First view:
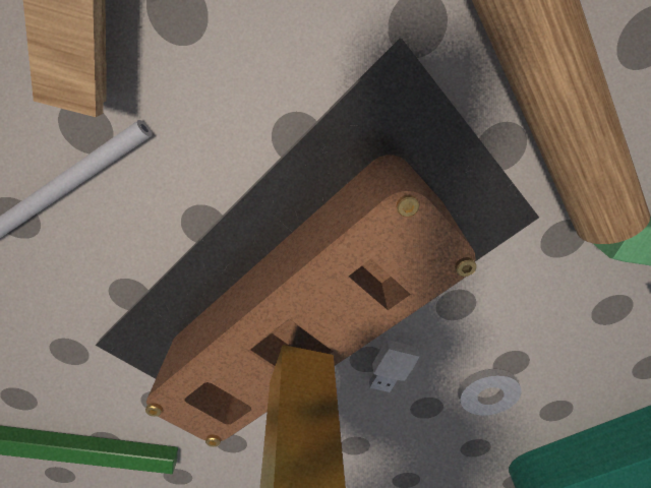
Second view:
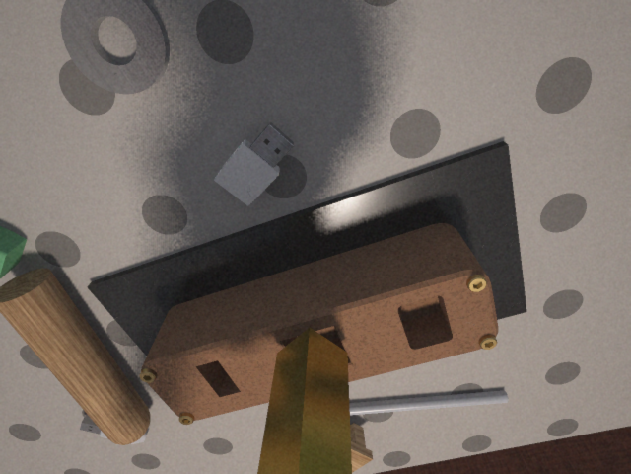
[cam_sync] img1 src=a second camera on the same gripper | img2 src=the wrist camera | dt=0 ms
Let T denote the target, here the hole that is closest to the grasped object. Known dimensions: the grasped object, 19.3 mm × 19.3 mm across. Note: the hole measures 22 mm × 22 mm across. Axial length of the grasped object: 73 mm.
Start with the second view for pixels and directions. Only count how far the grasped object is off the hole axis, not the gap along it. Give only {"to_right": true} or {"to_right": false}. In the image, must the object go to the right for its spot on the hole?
{"to_right": true}

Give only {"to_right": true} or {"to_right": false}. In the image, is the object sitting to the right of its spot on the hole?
{"to_right": false}

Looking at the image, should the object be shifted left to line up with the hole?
No

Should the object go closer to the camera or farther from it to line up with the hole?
Farther

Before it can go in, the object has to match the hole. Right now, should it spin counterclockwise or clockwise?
clockwise

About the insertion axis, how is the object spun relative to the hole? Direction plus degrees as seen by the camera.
CCW 28°

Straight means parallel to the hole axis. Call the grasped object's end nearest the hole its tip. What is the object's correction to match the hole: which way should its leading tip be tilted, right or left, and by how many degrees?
Left, 3 degrees

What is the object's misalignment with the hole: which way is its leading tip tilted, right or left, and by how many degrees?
Right, 3 degrees
